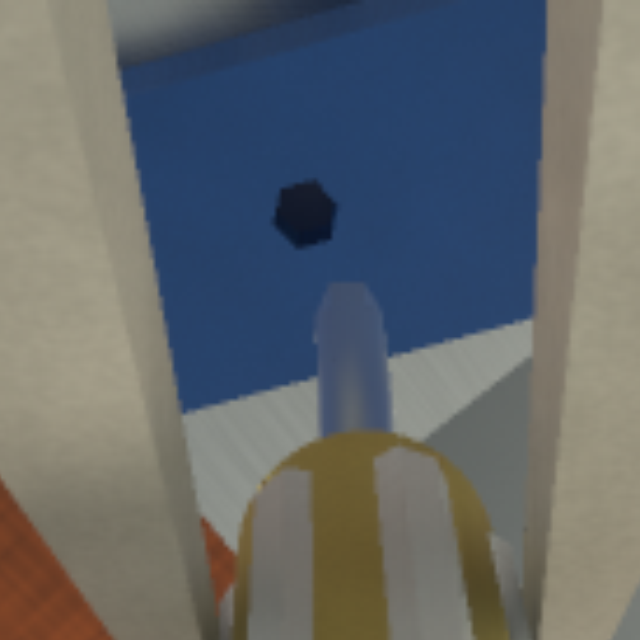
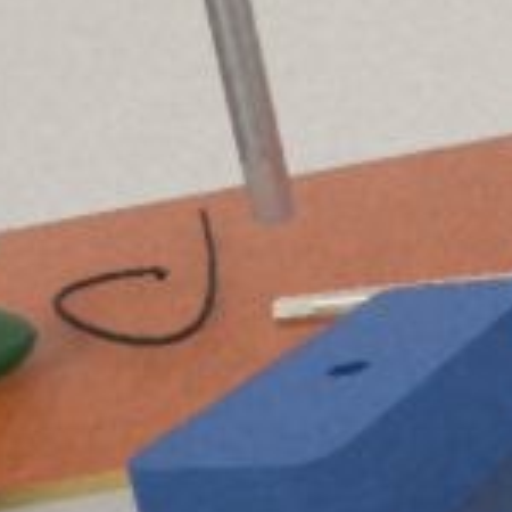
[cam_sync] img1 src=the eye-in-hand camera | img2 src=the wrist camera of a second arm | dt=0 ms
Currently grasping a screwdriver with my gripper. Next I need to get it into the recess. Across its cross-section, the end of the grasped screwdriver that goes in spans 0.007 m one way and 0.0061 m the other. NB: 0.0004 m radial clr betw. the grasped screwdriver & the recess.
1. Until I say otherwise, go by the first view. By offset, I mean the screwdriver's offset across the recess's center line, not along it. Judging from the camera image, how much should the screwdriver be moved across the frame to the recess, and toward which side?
4.3 mm toward the left
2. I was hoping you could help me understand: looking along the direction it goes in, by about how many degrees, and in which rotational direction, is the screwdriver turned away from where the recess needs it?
11.6° clockwise
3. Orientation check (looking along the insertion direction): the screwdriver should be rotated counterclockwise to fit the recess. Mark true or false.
True
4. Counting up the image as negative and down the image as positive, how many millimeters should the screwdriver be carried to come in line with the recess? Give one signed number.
-4.4 mm
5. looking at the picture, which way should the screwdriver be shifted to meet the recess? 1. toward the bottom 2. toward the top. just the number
2
